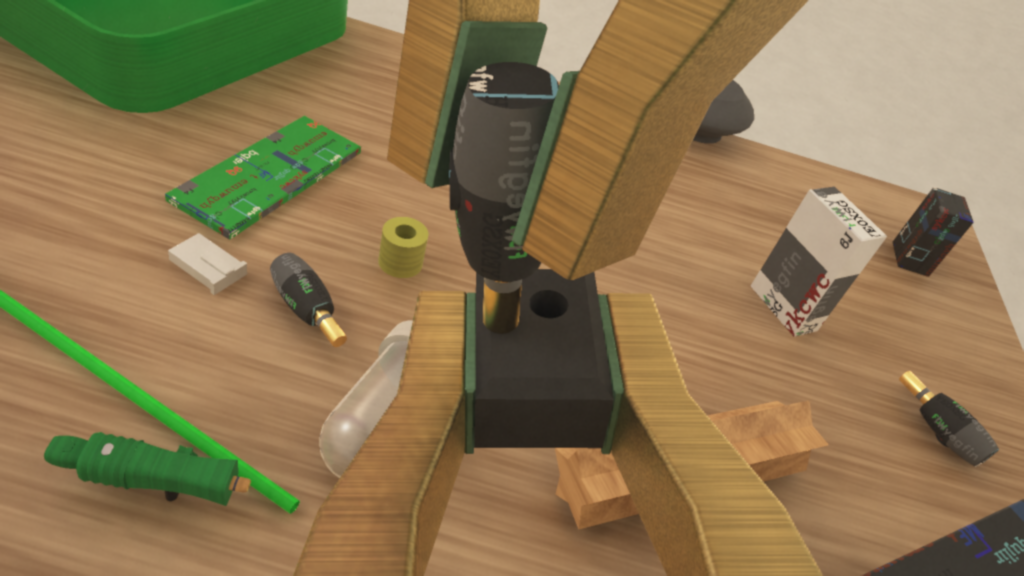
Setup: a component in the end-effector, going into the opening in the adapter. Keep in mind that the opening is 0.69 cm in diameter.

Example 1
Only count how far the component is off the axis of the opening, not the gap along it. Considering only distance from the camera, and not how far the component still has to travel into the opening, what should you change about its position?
Move it farther from the camera

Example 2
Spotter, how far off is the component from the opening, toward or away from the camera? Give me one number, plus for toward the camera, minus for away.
+6 mm

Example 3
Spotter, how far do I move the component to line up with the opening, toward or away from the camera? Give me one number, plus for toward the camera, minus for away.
-6 mm

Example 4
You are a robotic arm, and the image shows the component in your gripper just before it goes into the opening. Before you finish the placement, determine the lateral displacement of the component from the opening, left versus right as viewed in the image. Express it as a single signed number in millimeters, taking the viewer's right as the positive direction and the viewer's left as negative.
-8 mm
